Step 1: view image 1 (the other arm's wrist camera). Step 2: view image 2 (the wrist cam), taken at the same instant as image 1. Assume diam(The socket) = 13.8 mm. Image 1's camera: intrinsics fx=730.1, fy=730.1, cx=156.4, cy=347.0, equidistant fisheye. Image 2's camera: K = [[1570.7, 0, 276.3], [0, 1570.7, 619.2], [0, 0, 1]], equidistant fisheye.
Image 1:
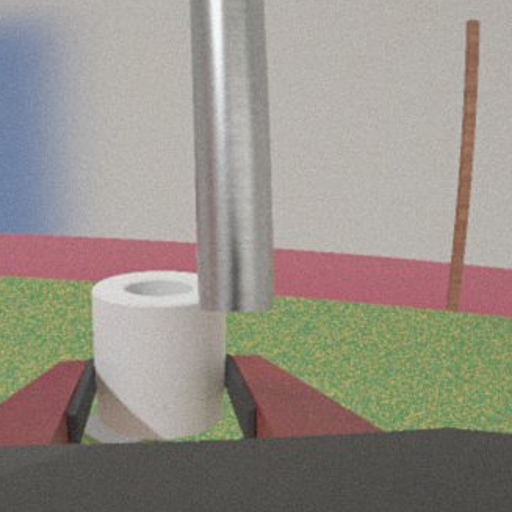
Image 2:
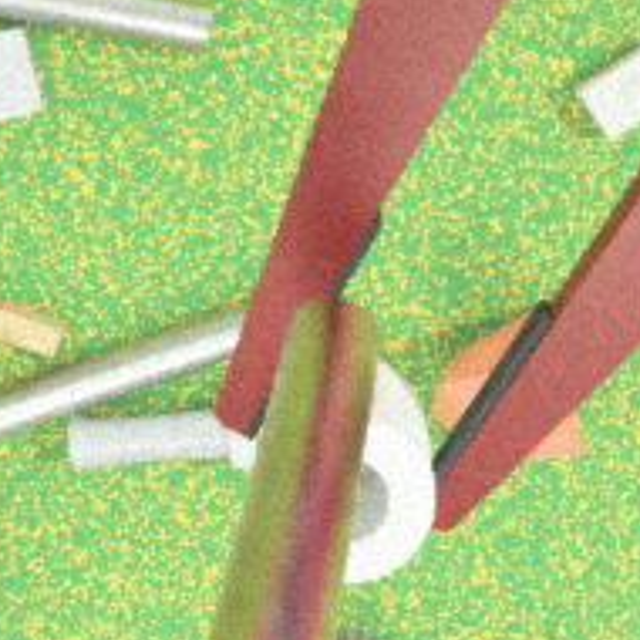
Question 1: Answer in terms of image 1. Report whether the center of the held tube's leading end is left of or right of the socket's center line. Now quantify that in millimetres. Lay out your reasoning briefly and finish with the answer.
Tip at (236, 308), socket at (159, 286)
Gap along the axis ≈ 1.5 mm
Pushed straight in, it lands at (235, 317)
Its miss has a component of 76.6 px right
Scale that way ≈ 5.42 px/mm
Offset = 76.6 / 5.42 = 14.1 mm
Answer: right, 14.1 mm
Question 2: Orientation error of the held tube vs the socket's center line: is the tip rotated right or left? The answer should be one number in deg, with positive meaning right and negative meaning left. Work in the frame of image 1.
1
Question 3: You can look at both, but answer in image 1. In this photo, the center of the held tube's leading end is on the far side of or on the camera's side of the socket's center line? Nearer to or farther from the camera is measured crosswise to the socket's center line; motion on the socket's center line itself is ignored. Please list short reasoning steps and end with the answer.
Image 1: tip at (236, 308), socket at (159, 286)
Image 2: tip at (334, 338), socket at (341, 502)
Let g be the gap along the axis, d the offset away from image 1's camera, and s the offset to the right in image 1
s ≈ 14.1 mm
In image 1 it looks -3.9 mm out along the axis: 0.97 g + 0.25 d - 0.01 s = -3.9
In image 2 it looks -22.2 mm out along the axis: 0.41 g + 0.78 d - 0.48 s = -22.2
Solving: g = 1.4 mm, d = -20.5 mm
Answer: camera's side
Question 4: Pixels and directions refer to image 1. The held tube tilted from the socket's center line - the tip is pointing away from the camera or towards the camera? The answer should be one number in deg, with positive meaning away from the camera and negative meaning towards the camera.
-12
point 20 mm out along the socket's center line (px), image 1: (157, 186)
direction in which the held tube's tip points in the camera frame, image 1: [0.02, 0.99, 0.12]
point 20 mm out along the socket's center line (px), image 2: (341, 564)
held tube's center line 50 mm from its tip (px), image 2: (289, 560)
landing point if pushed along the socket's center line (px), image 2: (334, 335)
